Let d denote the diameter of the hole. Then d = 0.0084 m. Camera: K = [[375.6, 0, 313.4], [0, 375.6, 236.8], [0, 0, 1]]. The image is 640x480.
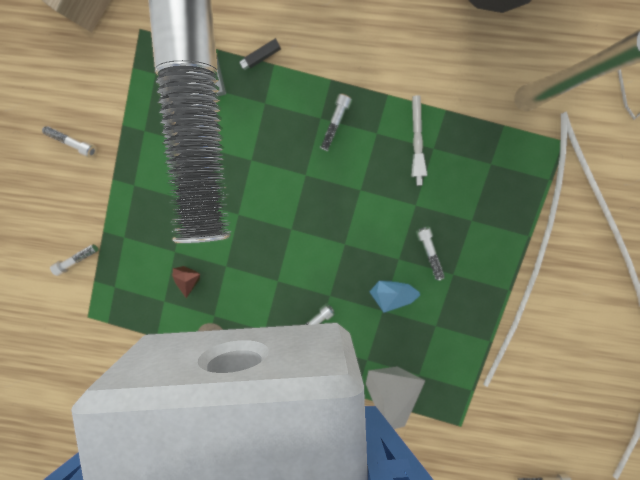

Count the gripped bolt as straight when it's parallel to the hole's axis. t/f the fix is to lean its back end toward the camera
true
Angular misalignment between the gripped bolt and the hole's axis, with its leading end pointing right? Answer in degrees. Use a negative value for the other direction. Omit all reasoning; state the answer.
-1
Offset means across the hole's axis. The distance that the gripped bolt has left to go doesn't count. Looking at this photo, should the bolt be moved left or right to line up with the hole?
It should be moved right.
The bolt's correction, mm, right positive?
2.7 mm
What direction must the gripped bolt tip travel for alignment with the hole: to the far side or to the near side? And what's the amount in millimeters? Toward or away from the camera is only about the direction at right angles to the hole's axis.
3.5 mm to the far side
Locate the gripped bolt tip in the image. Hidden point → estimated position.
(202, 239)
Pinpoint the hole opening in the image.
(233, 355)
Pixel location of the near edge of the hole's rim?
(235, 367)
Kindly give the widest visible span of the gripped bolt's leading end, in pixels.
59
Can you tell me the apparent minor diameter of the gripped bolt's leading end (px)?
5
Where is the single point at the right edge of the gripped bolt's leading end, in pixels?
(231, 236)
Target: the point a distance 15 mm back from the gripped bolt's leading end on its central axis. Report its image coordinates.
(192, 126)
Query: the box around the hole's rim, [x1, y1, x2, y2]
[206, 343, 261, 368]
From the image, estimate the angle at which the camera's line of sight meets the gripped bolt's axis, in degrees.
85
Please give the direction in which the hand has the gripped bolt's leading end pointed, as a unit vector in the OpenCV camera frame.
[0.06, 0.99, 0.11]
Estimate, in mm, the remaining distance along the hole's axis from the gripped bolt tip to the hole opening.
19.0 mm
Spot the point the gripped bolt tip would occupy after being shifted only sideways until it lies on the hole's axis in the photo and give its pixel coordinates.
(222, 234)
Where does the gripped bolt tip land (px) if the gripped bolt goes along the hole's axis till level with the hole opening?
(216, 369)
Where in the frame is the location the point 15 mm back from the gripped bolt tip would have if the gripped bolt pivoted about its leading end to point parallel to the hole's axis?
(190, 126)
